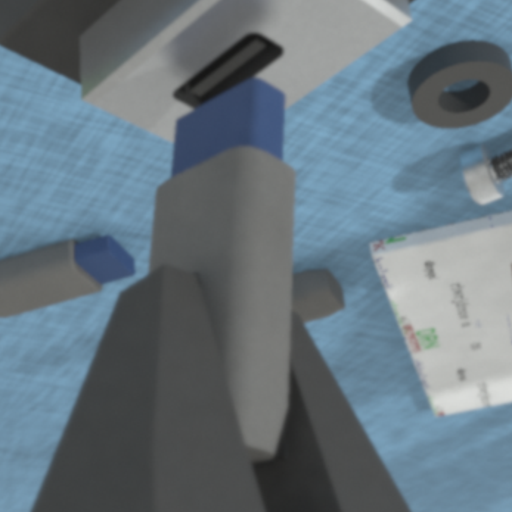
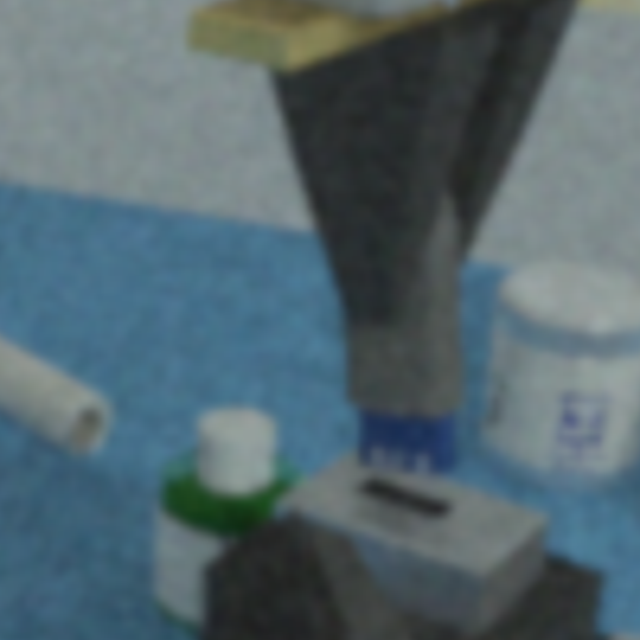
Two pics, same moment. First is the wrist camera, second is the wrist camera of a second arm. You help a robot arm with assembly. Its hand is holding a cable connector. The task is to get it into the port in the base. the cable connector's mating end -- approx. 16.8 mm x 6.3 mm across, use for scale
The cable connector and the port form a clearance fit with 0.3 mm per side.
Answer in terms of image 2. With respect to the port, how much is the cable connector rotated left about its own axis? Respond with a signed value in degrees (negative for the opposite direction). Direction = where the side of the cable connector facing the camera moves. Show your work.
Across its tip, its midline runs from [365, 459] to [451, 473]
Matched to the port, that would run from [365, 459] to [451, 473]
So it's rolled about 0°
Answer: 0
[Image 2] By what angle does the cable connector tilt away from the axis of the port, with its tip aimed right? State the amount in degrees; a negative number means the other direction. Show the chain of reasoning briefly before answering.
Tip at [407, 466]
20 mm back along its center line: [403, 355]
If it were straight, that would be at [418, 360]
The difference has a component of 15.2 px left
At about 5.95 px/mm, that's 15.2 / 5.95 = 2.6 mm
Its tail end leans asin(2.6 / 20) = 7° that way, so its tip points right
Answer: +7
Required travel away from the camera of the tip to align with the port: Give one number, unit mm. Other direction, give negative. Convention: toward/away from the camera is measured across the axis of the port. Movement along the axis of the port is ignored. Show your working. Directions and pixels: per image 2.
Image 2: tip at [407, 466], port at [404, 498]
Image 1: tip at [229, 107], port at [227, 73]
Let g be the gap along the axis, d the offset away from image 2's camera, and s the offset to the right in image 2
s ≈ 0.0 mm
In image 2 it looks 5.5 mm out along the axis: 0.88 g + 0.47 d = 5.5
In image 1 it looks -0.2 mm across the axis (right is positive): -0.94 d + 0.35 s = -0.2
Solving: g = 6.1 mm, d = 0.2 mm
Answer: -0.2
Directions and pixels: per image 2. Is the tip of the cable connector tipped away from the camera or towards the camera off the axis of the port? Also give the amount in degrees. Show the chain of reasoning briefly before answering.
If it were straight, the cable connector would be seen about 63° from end-on
It's seen about 70° from end-on
Its tail end leans 70 - 63 = 7° away from the camera, so its tip points towards the camera
Answer: towards, 7°
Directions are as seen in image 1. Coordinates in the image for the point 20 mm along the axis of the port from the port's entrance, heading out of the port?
[240, 193]
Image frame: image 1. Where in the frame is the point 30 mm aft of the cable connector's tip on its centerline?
[216, 311]
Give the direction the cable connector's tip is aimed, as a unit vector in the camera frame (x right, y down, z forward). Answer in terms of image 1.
[0.04, -0.92, 0.40]
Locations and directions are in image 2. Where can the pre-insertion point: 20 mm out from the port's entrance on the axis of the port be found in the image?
[414, 393]
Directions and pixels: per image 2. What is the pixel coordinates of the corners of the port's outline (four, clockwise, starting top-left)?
[351, 490], [371, 476], [458, 505], [439, 521]
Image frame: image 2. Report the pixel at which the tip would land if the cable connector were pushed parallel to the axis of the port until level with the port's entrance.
[404, 497]
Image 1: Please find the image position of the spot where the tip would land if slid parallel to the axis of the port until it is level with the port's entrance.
[225, 73]
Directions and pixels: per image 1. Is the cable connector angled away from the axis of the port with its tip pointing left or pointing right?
right
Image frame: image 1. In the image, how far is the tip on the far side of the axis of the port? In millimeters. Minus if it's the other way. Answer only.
-0.1
